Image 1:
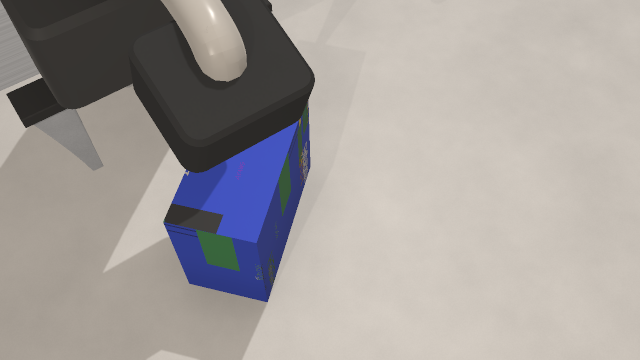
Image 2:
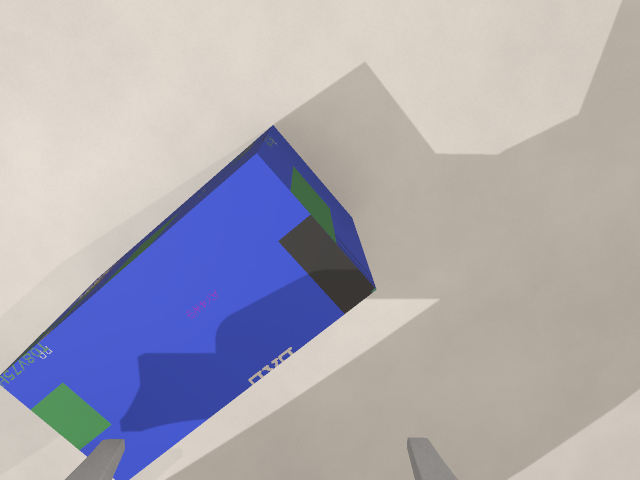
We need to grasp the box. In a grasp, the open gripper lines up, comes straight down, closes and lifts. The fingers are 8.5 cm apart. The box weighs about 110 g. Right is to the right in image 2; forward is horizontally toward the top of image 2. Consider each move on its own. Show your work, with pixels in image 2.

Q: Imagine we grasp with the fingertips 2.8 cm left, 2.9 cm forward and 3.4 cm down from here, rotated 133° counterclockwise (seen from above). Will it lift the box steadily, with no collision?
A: Open fingertips: [94, 219] and [274, 386]
Their height above the table: 5.1 cm
Way in: clear.
The fingers overlap it by 2.8 cm from their tips.
Width at the pads: 5.1 cm
Once gripped, the pads press on it head-on.
Weight: about 110 g
Center of mass: [206, 284], 0.5 cm horizontally from the middle of where it's gripped
The pads can hold that.
Answer: Yes.

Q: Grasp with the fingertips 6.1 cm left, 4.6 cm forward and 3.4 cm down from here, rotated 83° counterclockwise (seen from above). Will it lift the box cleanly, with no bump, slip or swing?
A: Open fingertips: [84, 373] and [84, 134]
Their height above the table: 5.2 cm
Way in: a finger hits the box at [54, 422].
Answer: No

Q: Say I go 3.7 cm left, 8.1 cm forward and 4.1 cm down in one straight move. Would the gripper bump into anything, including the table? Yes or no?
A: Path of the gripper's tip: [267, 442] to [155, 154]
Height above the table: 8.5 cm to 4.4 cm
After 1.6 cm, a finger hits the box at [105, 387].
Answer: Yes

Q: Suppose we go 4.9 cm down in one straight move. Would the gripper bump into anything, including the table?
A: Path of the gripper's tip: [267, 442] to [275, 359]
Height above the table: 8.5 cm to 3.6 cm
After 0.7 cm, a finger hits the box at [130, 424].
Answer: Yes.

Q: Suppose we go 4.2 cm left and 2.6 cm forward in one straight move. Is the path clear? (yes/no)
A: Path of the gripper's tip: [267, 442] to [118, 371]
Height above the table: 8.5 cm to 8.5 cm
Nothing is in the way.
Answer: yes

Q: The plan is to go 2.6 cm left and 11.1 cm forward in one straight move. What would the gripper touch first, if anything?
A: Path of the gripper's tip: [267, 442] to [141, 52]
Height above the table: 8.5 cm to 8.5 cm
Nothing is in the way.
Answer: Nothing
